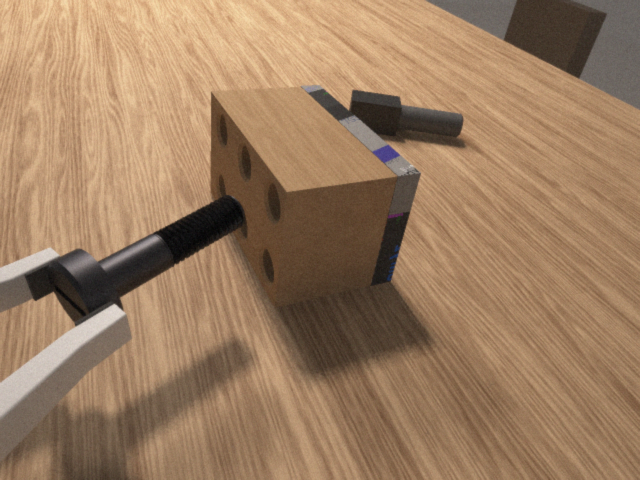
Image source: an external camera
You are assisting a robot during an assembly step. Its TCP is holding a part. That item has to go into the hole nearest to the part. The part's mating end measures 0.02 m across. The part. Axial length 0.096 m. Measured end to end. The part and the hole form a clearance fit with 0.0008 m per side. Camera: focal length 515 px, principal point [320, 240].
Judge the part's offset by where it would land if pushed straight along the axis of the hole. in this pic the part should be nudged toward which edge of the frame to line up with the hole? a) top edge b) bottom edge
a
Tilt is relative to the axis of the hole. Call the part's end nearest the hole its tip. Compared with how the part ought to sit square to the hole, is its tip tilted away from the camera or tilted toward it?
Away from the camera
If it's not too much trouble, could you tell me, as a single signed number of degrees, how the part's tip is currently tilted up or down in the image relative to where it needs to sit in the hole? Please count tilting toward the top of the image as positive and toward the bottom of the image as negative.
+17°
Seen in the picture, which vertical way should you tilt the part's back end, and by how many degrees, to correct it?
Up, 17°
